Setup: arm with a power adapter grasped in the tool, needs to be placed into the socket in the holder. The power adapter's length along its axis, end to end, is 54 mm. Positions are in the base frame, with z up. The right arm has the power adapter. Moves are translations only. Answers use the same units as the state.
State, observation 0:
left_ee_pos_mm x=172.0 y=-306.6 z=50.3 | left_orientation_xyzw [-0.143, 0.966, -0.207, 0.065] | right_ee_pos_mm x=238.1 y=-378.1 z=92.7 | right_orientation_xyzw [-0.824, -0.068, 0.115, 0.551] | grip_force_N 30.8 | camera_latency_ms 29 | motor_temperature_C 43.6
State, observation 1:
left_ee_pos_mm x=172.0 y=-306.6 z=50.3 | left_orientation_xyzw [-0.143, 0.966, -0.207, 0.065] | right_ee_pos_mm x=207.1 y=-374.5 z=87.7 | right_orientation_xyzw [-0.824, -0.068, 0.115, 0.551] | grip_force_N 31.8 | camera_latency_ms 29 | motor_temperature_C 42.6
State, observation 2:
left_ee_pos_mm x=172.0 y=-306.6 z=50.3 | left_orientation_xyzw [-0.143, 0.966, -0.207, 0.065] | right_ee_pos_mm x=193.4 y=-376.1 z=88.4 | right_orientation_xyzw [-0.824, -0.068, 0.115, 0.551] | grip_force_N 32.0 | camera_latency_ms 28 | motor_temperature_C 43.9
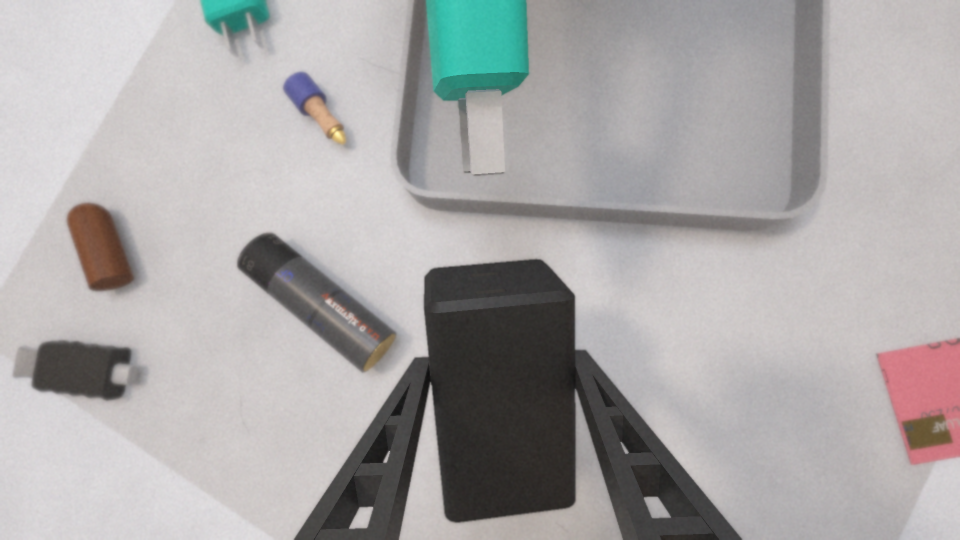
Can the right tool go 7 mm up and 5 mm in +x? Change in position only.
x=5.0 y=0.0 z=7.0
